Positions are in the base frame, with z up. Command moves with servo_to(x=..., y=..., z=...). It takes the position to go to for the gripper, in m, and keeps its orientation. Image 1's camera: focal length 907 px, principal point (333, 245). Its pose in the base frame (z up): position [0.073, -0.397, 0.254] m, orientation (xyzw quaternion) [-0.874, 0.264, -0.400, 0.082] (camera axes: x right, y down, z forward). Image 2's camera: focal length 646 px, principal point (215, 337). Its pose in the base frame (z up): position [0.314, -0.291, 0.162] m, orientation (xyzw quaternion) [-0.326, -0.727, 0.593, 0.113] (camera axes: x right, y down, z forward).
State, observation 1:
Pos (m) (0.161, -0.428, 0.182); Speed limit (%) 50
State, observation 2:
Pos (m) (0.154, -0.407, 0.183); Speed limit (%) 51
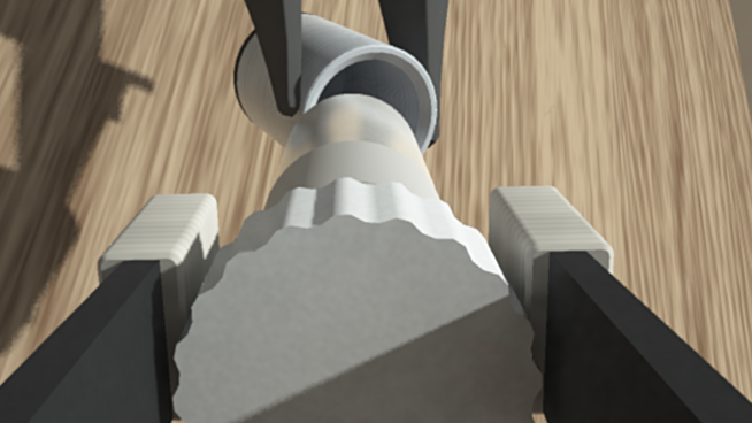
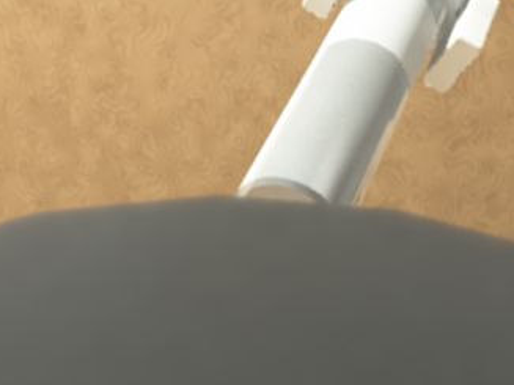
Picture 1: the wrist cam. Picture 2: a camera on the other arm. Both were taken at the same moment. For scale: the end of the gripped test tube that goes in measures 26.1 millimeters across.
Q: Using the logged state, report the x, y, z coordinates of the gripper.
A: (0.154, -0.407, 0.183)
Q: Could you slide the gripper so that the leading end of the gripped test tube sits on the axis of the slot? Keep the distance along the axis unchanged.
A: servo_to(x=0.167, y=-0.413, z=0.190)
